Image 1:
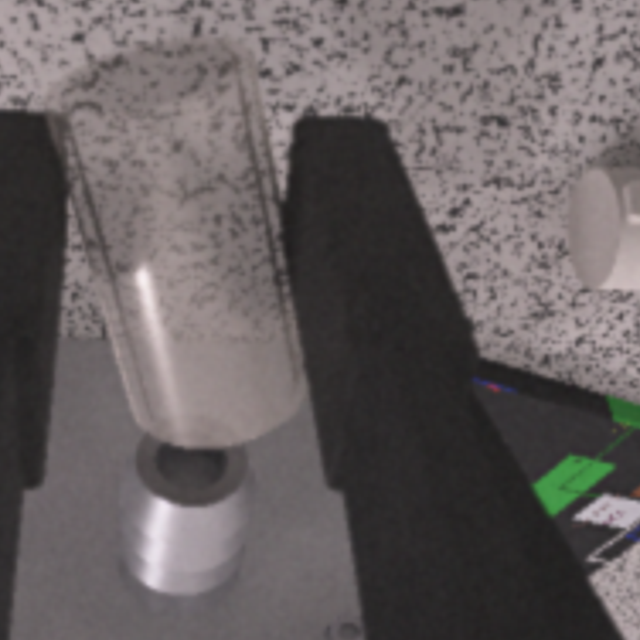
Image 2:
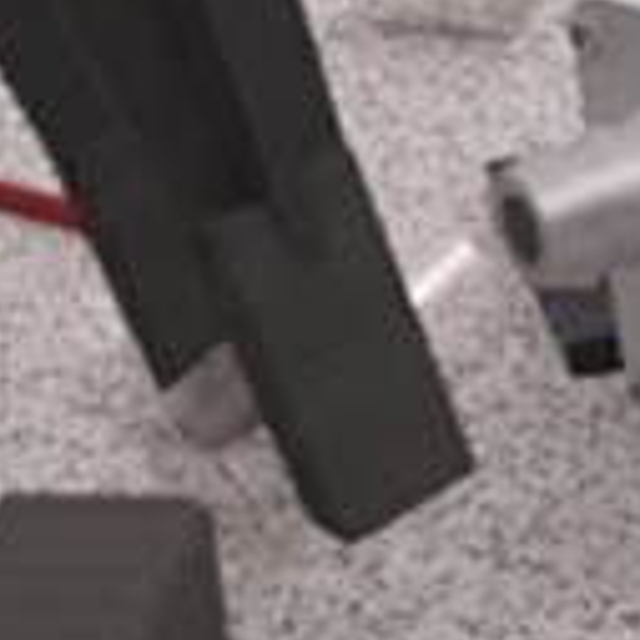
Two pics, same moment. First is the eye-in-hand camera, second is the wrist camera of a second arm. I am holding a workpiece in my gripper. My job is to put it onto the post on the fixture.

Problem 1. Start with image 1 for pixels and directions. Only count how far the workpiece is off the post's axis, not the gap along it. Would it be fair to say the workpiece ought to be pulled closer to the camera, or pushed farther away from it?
pulled

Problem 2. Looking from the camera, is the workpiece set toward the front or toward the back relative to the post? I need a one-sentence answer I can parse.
It is set toward the back.

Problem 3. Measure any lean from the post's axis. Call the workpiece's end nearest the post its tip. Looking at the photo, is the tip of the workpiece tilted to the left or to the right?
To the right.

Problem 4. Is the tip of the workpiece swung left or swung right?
It's swung right.
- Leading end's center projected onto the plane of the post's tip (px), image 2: (513, 253)
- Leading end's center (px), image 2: (440, 279)
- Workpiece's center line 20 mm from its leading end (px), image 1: (188, 246)
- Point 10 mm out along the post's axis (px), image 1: (197, 413)
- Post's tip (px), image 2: (520, 230)
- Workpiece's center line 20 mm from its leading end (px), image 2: (329, 382)
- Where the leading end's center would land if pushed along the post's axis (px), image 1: (214, 436)
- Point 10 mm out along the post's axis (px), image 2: (447, 256)
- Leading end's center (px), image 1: (221, 388)
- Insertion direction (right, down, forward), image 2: [0.79, -0.38, 0.47]

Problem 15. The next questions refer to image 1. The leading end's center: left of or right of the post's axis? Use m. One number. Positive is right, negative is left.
0.002
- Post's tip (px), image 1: (191, 459)

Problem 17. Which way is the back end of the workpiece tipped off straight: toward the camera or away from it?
The back end is tipped away from the camera.
